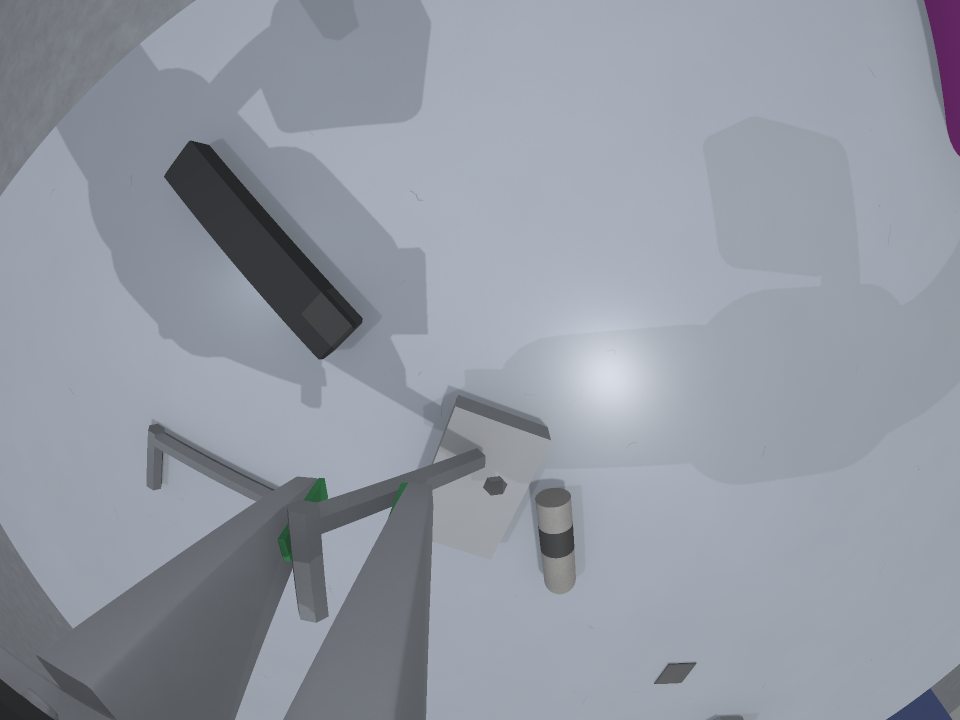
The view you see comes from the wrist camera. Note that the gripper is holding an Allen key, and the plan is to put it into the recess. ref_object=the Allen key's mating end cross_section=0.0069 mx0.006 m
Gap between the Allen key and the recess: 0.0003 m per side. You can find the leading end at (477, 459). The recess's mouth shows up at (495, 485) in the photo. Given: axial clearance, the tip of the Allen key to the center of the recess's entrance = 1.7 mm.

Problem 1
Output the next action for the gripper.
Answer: Tilt the Allen key's back end 30.6° right and 11.9° farther from the camera, pivoting on its leading end. Twist it 21.2° clockwise, as seen from its back end. Move the Allen key 6 mm right and 10 mm farther from the camera. Then push it straight in.
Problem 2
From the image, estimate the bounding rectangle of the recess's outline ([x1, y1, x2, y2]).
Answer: [483, 476, 506, 495]
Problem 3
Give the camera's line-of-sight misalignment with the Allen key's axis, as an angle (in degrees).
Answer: 35.3°
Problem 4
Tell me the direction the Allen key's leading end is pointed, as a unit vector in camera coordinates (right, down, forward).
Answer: [0.53, -0.04, 0.85]
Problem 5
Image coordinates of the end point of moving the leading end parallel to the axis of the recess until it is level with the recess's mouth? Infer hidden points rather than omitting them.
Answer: (477, 456)
